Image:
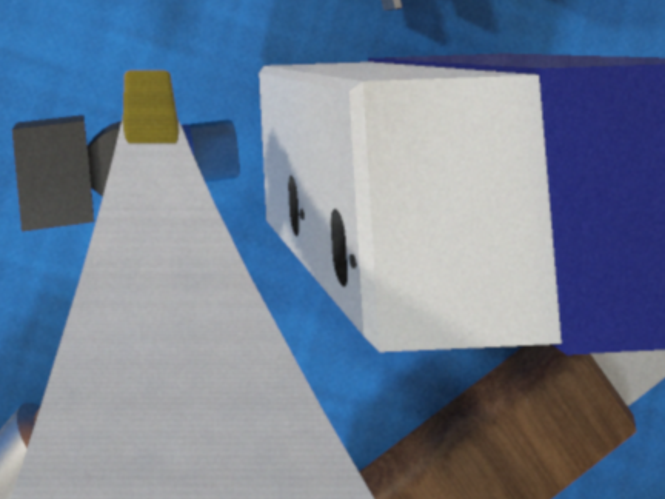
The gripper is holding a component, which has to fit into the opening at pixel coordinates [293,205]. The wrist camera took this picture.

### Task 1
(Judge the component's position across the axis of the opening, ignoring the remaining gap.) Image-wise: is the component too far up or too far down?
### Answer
Too far up
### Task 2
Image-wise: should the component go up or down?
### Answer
Down
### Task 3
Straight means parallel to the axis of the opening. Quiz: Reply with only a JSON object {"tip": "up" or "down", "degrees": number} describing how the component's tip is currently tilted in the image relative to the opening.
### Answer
{"tip": "up", "degrees": 4.8}
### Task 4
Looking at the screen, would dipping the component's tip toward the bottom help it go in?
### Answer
Yes
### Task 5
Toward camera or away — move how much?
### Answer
7 mm away from the camera.
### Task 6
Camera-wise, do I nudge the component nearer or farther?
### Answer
farther
